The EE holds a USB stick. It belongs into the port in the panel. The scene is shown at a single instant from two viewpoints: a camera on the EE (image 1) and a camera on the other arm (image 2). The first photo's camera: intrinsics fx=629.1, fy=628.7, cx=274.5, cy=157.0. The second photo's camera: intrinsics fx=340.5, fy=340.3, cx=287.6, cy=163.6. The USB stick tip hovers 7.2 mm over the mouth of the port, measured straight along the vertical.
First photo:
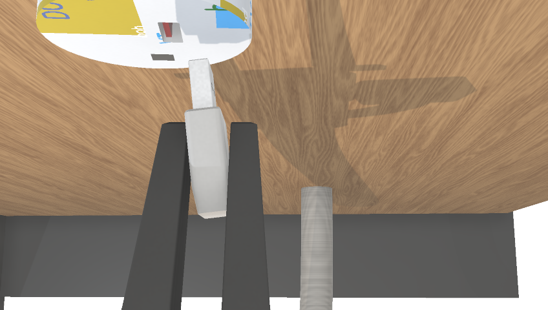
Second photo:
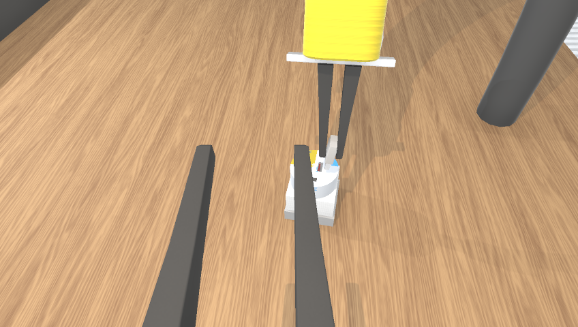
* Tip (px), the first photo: (201,67)
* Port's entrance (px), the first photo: (170,32)
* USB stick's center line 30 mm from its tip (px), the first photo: (214,194)
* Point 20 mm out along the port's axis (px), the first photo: (168,117)
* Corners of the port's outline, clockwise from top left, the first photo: (157,22), (179,22), (183,42), (163,42)
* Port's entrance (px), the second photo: (320,166)
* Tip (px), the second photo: (327,165)
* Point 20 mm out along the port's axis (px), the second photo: (321,153)
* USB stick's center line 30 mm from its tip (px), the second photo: (332,144)
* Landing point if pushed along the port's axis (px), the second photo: (326,169)
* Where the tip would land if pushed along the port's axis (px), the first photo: (201,38)
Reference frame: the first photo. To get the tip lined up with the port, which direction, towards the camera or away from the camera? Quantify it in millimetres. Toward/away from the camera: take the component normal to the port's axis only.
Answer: Towards, 2 mm
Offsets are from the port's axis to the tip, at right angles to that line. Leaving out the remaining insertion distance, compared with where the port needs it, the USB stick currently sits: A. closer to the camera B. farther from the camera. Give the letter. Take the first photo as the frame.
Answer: B
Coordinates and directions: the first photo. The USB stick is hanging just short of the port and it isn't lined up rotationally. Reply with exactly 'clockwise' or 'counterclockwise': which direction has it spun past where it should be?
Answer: counterclockwise
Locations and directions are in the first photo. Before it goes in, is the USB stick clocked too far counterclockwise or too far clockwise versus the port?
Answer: counterclockwise
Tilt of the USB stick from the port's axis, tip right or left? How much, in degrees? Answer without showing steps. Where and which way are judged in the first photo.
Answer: Left, 7 degrees
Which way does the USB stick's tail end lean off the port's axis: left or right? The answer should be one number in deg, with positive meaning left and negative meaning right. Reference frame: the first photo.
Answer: -7
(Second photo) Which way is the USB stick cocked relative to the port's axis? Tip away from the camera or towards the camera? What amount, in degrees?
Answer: Away, 1 degree
